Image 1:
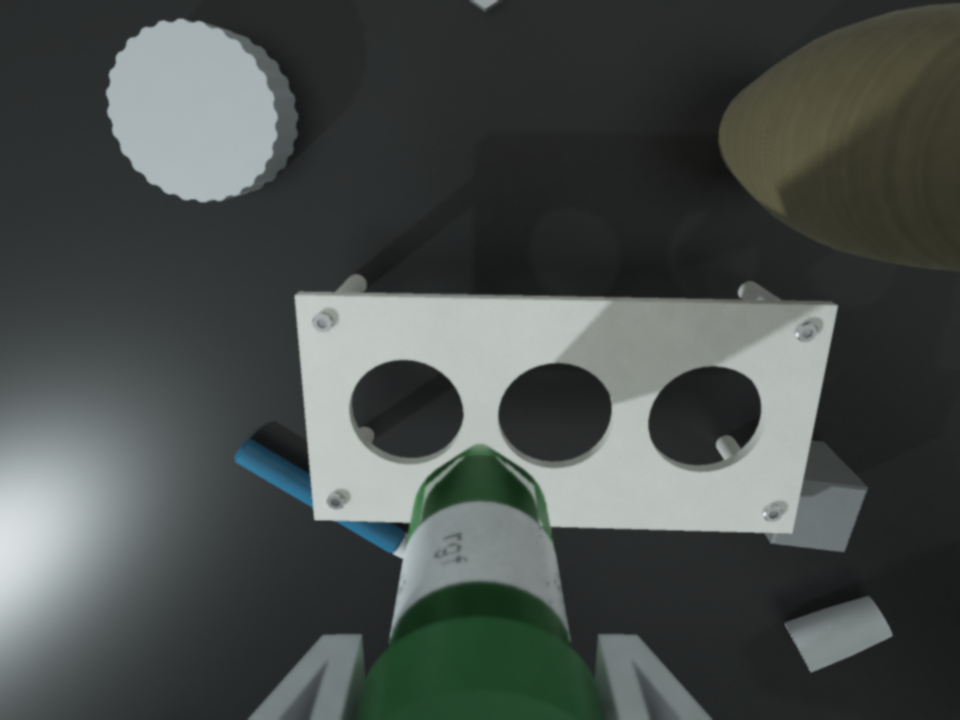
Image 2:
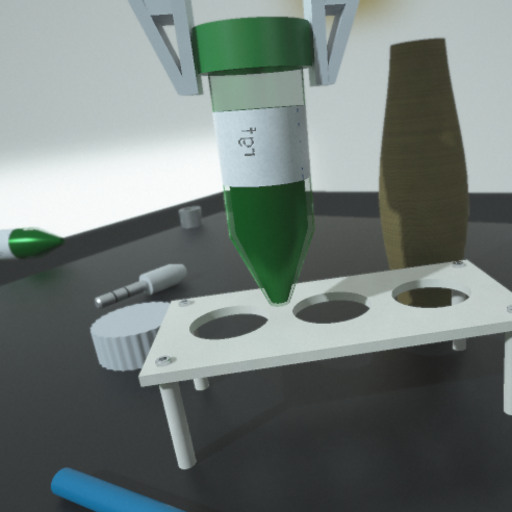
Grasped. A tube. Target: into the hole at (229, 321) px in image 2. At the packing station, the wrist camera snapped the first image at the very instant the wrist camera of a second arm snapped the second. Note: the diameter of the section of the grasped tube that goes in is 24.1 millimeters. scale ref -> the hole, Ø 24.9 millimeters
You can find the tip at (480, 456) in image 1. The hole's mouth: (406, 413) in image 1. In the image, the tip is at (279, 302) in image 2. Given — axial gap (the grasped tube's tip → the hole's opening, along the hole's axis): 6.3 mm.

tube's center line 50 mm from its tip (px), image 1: (480, 629)
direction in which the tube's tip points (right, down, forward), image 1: [0.00, -0.35, 0.94]
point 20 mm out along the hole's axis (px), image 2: (218, 260)
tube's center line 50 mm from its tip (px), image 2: (261, 127)
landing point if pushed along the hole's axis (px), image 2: (282, 322)
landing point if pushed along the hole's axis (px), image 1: (481, 442)
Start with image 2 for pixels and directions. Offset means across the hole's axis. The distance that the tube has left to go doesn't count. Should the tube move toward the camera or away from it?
away
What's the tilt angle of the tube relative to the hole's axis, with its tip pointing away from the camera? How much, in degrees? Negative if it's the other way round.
0.4
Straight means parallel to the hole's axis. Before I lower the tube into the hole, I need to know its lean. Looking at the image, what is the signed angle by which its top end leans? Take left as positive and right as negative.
-2.0°
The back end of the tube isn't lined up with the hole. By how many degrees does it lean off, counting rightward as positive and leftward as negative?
+2.0°
